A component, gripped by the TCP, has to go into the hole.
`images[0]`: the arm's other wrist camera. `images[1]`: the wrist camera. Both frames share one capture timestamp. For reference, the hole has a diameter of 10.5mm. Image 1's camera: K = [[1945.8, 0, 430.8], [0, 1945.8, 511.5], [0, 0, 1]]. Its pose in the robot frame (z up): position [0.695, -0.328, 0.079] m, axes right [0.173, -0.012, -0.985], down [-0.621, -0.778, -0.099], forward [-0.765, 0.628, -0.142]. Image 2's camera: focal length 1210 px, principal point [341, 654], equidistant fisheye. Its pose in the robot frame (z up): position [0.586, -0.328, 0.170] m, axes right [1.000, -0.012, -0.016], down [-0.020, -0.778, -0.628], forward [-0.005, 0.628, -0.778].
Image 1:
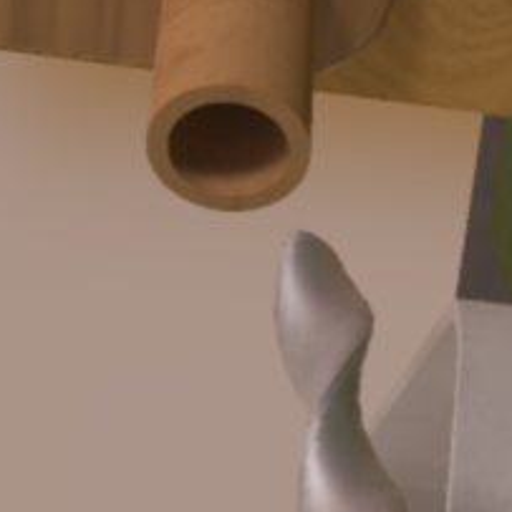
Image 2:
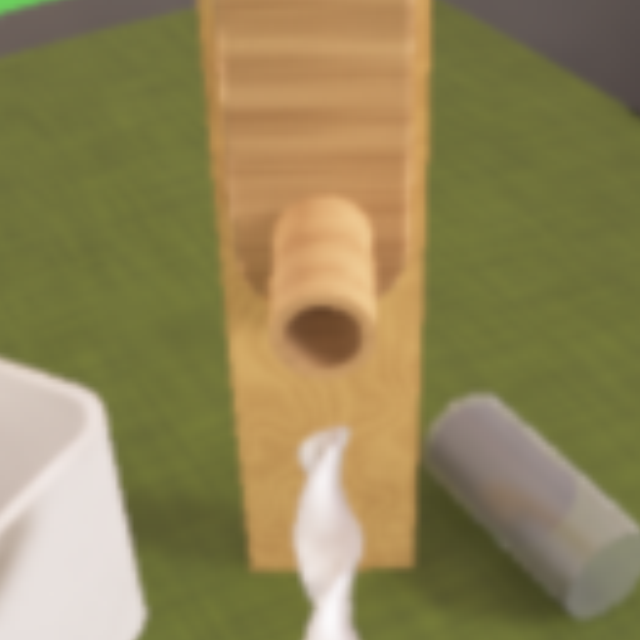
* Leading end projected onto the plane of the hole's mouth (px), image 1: [319, 162]
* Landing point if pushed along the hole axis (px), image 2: [323, 384]
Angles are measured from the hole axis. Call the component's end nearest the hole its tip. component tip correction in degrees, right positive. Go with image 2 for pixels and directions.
2
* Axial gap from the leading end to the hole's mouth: 1.23 cm
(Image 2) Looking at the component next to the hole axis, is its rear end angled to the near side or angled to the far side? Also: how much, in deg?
Far side, 7 degrees
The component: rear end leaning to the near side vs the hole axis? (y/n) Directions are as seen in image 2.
No
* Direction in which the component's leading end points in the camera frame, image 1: [-0.14, -0.76, 0.63]
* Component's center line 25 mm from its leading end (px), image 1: [349, 489]
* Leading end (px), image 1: [316, 261]
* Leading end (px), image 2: [323, 442]
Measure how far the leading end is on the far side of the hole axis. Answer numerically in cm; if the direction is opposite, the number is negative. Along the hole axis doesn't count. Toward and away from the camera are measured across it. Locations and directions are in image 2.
0.79
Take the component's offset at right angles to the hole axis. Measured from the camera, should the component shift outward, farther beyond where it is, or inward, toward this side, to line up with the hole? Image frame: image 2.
Inward
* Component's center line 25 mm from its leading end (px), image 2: [332, 602]
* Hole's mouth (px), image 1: [228, 150]
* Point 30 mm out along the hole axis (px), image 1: [207, 410]
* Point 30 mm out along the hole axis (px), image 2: [323, 492]
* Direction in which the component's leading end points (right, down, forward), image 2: [-0.05, -0.85, 0.53]
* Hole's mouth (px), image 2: [322, 337]
